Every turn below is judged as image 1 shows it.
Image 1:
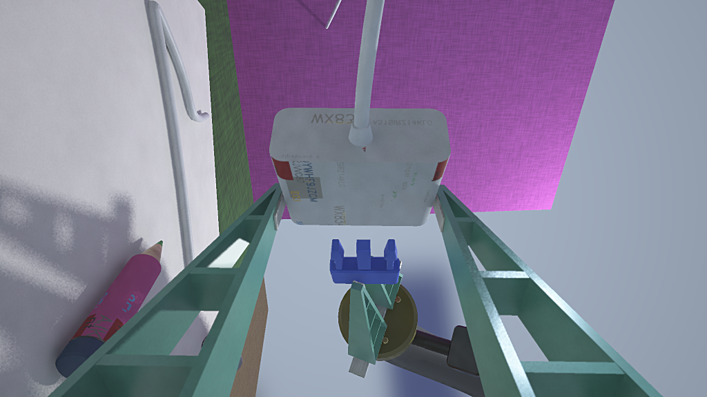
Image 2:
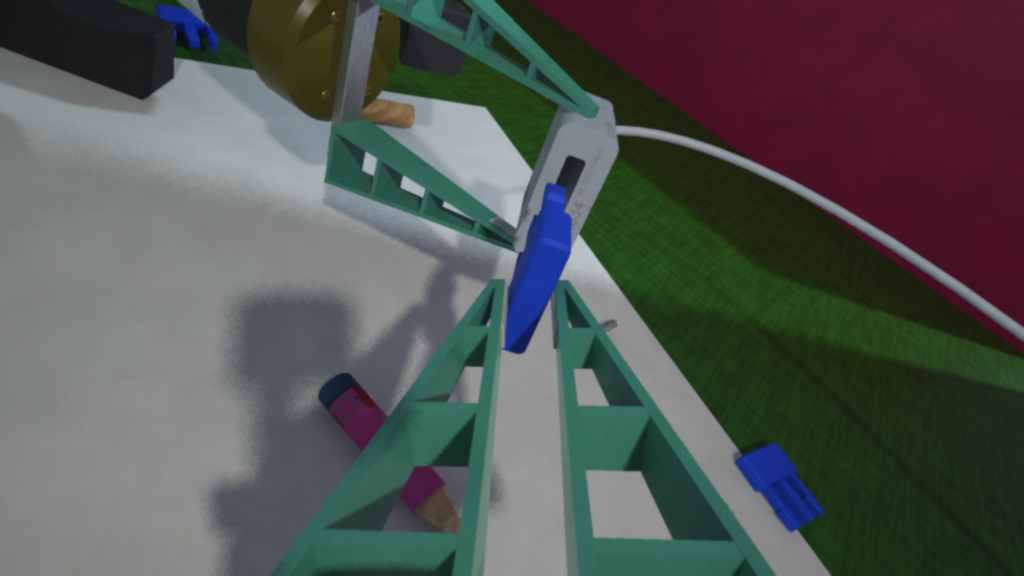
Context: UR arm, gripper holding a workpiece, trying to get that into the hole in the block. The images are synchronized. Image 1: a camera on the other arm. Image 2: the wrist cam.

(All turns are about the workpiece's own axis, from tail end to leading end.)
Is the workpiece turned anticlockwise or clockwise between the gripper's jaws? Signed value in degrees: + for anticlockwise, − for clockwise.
+19
